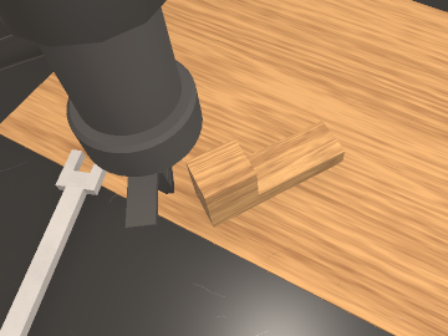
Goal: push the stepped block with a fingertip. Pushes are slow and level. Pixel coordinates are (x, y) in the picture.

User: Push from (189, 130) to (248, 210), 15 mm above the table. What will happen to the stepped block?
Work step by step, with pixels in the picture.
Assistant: In the picture, it goes mostly down.
The center of mass is at (253, 174).
The push's line passes left of the center of mass.
Pushing down, left of the center of mass, turns it counterclockwise.
Answer: It slides, and turns counterclockwise by about 50° (seen from above).
